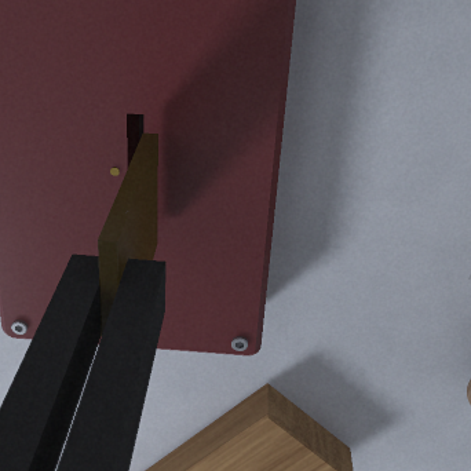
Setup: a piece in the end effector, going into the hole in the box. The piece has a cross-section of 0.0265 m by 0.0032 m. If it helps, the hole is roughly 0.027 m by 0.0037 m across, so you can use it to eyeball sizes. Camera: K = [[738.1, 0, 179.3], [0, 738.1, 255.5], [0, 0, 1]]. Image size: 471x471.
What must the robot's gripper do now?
Move the piece 4.2 mm to the left and 1.2 mm nearer to the camera. Then slide it straight in.
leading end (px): x=150, y=190
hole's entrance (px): x=135, y=172
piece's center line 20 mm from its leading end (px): x=135, y=235
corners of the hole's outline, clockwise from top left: x=126, y=113, x=144, y=114, x=144, y=226, x=128, y=225
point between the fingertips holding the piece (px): x=120, y=280
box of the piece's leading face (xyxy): [143, 132, 158, 244]
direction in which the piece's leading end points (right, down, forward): [0.11, -0.51, 0.86]
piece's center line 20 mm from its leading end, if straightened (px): x=137, y=237
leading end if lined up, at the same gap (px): x=133, y=180
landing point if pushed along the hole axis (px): x=152, y=182
